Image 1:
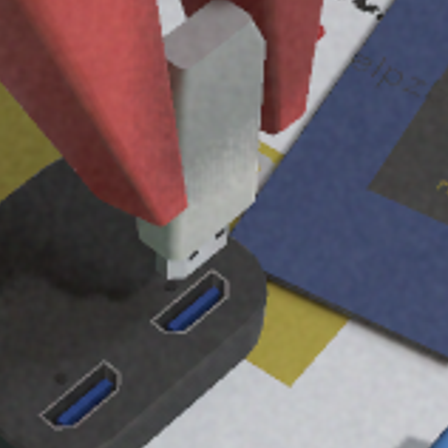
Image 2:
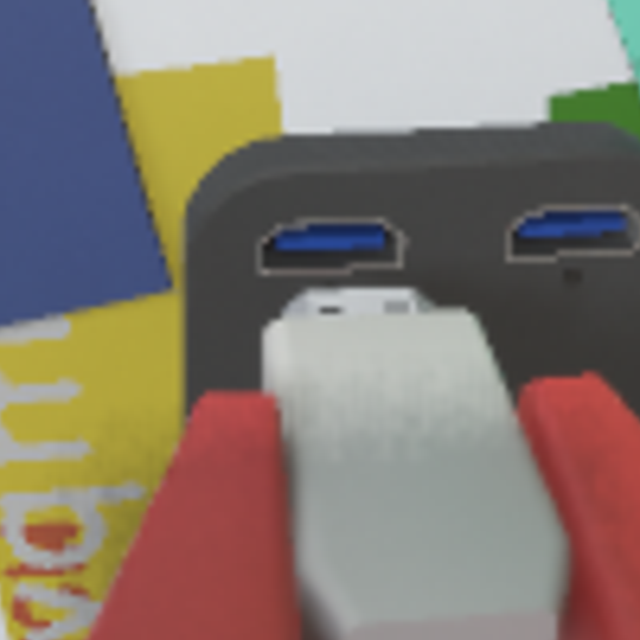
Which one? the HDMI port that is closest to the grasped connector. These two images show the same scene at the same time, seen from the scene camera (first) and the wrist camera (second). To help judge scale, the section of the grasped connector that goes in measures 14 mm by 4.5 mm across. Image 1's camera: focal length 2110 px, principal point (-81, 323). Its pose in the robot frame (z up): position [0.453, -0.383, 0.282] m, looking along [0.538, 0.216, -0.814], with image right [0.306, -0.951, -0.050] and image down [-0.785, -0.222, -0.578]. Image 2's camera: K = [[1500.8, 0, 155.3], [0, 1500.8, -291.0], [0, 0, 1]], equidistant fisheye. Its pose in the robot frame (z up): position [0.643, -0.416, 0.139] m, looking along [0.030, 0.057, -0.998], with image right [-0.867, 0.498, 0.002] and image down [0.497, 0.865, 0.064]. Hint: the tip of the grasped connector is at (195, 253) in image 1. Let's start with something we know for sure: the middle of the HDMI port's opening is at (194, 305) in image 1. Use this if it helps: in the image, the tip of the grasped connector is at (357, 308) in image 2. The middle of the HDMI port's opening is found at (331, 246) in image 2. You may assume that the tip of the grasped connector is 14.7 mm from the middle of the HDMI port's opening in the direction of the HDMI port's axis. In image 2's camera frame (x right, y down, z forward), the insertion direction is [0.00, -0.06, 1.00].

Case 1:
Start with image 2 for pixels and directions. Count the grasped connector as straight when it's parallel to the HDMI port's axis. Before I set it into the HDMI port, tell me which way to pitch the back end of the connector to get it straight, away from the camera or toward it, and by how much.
Toward the camera by 3°
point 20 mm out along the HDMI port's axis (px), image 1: (201, 231)
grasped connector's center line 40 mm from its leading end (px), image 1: (201, 80)
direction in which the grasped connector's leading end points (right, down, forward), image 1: [0.08, 0.60, 0.79]
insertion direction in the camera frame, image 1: [0.05, 0.58, 0.81]
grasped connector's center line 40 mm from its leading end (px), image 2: (426, 568)
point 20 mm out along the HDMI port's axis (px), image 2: (356, 333)
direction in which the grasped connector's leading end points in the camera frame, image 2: [-0.01, -0.11, 0.99]
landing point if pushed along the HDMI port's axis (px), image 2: (339, 246)
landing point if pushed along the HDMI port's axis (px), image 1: (190, 307)
